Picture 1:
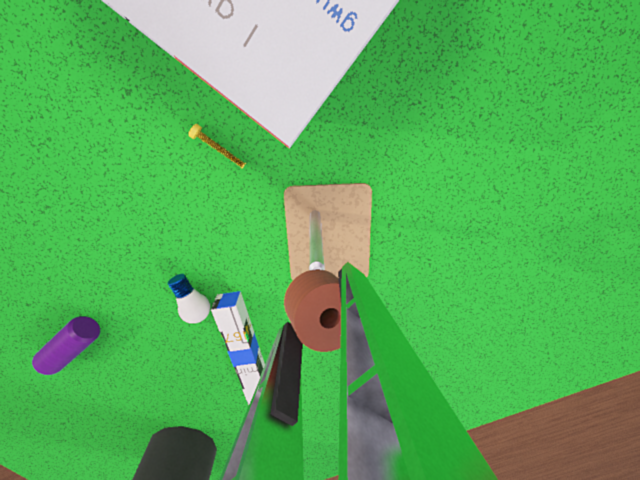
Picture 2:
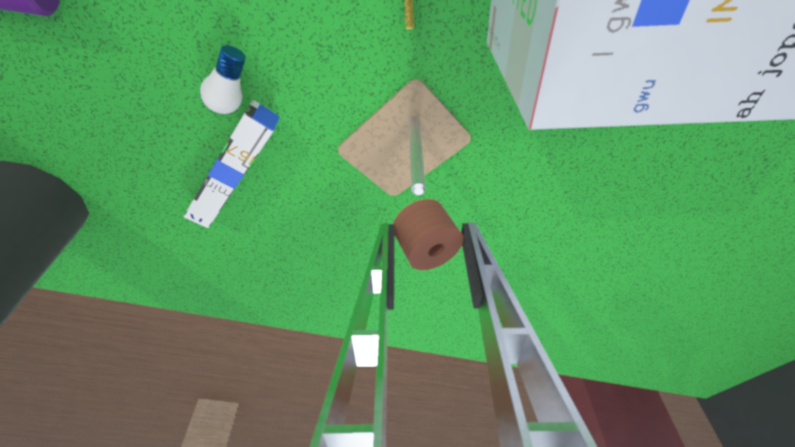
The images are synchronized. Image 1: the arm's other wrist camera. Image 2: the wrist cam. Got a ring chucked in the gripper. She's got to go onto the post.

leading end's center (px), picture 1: [314, 299]
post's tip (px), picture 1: [317, 270]
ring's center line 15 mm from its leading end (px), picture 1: [327, 315]
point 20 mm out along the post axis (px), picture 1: [318, 298]
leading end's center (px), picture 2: [418, 220]
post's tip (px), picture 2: [418, 191]
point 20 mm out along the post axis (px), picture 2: [420, 221]
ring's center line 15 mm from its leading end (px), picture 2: [433, 245]
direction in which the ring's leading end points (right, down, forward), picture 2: [-0.38, -0.67, 0.63]
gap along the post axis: 19.9 mm
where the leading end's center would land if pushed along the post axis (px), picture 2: [416, 190]
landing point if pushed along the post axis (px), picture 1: [314, 271]
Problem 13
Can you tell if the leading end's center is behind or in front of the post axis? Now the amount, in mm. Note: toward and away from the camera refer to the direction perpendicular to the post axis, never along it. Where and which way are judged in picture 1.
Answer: behind, 0.4 mm
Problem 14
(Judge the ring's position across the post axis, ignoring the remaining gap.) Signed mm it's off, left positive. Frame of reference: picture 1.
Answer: 1.2 mm
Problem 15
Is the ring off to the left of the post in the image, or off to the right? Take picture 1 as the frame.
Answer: It's off to the left.
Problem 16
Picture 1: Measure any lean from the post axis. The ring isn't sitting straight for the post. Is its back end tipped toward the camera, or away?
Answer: Toward
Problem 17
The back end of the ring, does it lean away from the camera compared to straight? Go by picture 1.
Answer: No
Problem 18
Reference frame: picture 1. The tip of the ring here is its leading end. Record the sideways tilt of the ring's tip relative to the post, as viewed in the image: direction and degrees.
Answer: Left, 16°
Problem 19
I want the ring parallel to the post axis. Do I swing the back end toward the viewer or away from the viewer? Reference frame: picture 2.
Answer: toward
